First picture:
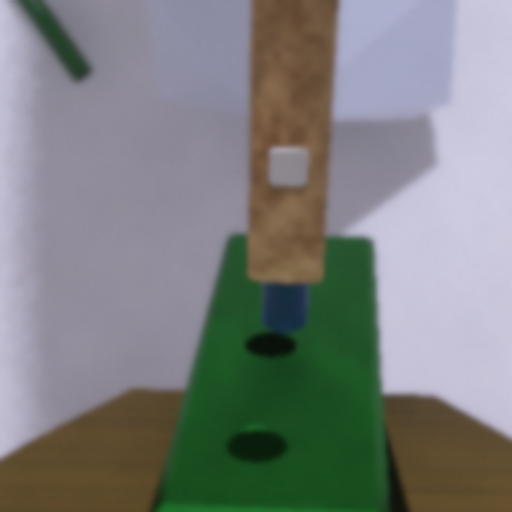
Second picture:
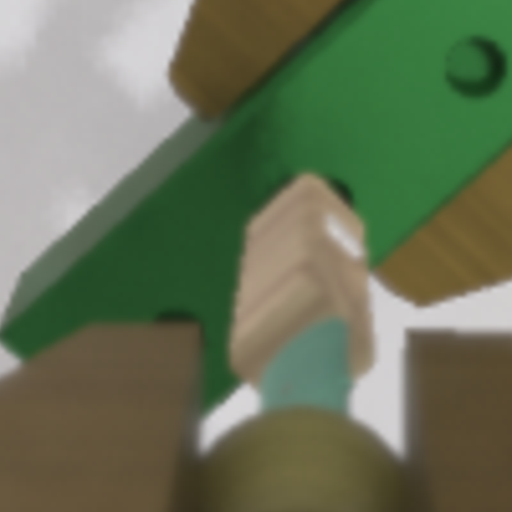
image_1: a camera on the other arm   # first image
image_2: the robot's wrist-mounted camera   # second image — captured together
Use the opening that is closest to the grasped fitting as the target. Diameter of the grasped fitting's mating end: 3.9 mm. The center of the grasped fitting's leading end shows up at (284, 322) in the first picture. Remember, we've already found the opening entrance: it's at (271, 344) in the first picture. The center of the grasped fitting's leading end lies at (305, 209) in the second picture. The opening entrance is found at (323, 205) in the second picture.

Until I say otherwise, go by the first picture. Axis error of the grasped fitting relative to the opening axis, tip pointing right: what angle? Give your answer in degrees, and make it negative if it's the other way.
-1
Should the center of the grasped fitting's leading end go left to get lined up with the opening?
Yes
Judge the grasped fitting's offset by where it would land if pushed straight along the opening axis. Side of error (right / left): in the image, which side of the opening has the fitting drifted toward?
Right
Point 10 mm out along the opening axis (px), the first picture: (271, 238)
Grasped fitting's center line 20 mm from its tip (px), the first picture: (292, 96)
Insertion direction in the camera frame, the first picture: [0.00, 0.90, 0.44]
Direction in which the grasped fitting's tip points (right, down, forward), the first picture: [-0.02, 0.89, 0.45]
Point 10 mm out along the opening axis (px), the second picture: (324, 247)
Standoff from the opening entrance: 1.8 mm
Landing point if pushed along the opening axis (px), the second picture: (305, 202)
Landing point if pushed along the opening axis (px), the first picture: (284, 340)
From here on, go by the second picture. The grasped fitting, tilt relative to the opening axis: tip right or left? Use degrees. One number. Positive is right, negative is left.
0
